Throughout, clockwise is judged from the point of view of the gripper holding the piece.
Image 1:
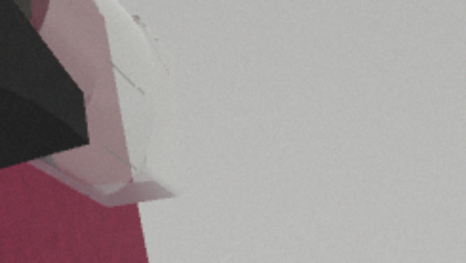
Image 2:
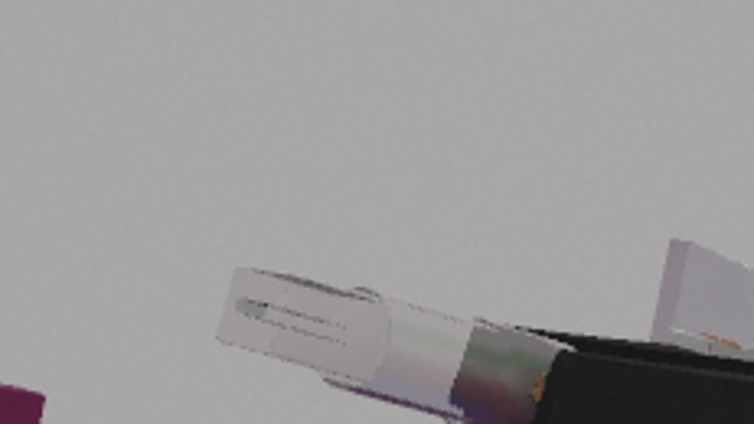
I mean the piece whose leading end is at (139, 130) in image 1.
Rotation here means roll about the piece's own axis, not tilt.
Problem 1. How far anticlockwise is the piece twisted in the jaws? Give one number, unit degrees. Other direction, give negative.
-4
